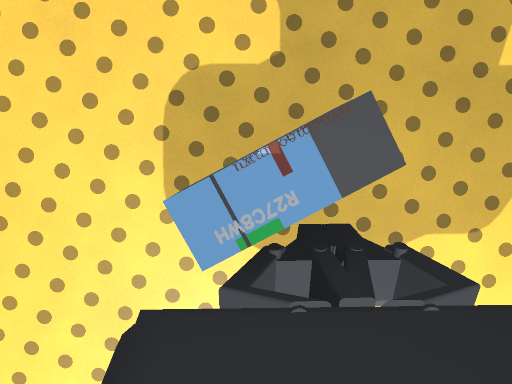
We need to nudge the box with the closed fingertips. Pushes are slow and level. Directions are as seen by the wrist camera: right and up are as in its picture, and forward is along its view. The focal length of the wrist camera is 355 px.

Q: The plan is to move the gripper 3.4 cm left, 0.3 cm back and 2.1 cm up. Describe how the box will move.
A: It slides, and turns clockwise by about 30° (seen from above).

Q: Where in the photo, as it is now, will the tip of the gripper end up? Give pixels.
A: (236, 193)

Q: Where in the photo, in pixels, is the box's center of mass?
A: (278, 177)

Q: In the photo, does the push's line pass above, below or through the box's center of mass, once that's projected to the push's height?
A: Below it

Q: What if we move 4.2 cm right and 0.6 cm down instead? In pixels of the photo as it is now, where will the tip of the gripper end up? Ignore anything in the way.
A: (428, 260)

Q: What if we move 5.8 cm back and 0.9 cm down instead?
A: (368, 321)
